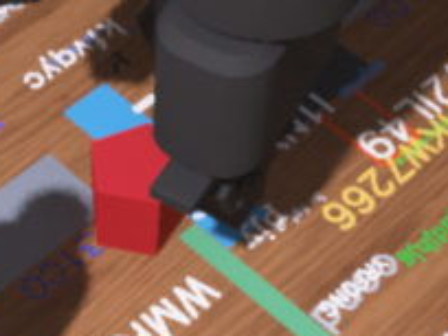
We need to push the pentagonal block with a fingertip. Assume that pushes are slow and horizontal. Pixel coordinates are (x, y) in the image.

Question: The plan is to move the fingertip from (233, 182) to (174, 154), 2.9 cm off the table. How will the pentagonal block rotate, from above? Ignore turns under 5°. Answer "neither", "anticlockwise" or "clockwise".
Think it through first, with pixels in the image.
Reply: In the image, it goes mostly left.
The center of mass is at (136, 191). Projected to the push's height, it's at (137, 173).
The push's line passes above the center of mass.
Pushing left, above the center of mass, turns it counterclockwise.
Answer: anticlockwise
